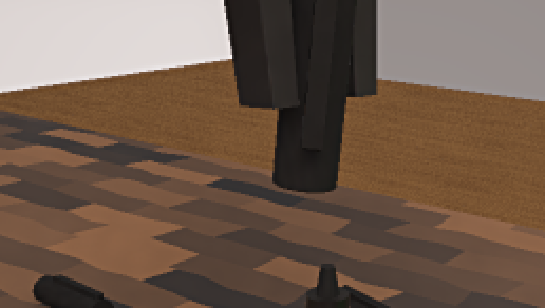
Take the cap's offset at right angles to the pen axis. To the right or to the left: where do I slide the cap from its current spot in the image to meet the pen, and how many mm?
To the right, 4 mm

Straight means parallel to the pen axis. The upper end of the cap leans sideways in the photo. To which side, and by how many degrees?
Right, 6°

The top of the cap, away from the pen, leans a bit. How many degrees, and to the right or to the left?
6° to the right

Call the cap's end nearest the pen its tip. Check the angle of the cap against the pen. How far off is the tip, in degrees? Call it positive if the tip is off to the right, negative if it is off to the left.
-6°
